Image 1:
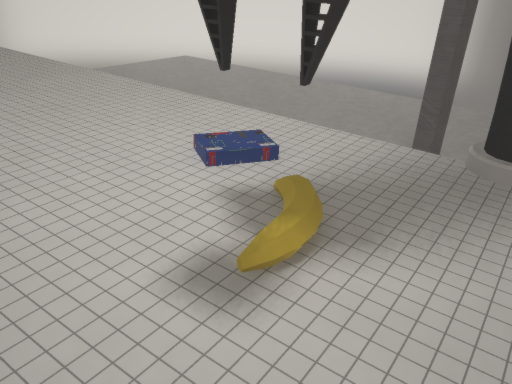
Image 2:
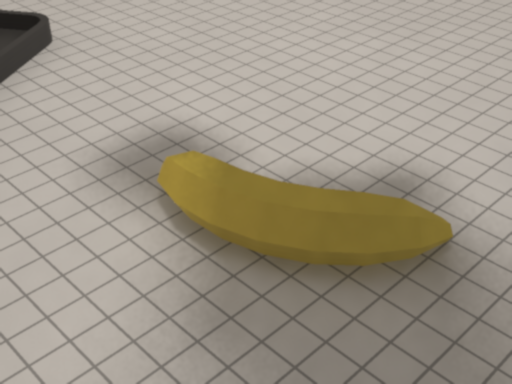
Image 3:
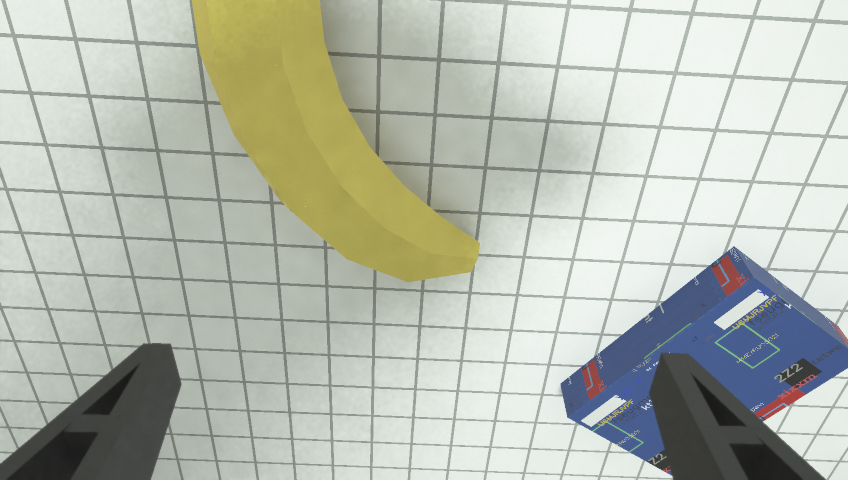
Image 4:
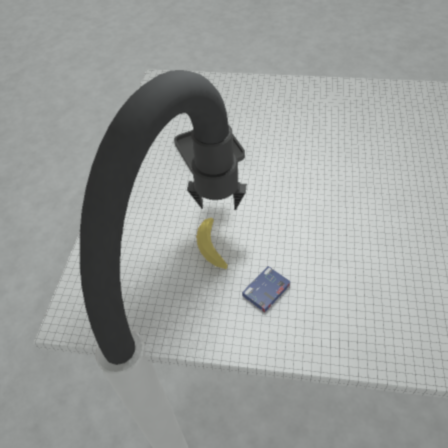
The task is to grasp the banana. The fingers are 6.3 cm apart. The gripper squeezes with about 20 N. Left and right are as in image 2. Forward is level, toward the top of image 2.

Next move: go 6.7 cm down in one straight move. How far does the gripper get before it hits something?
All the way
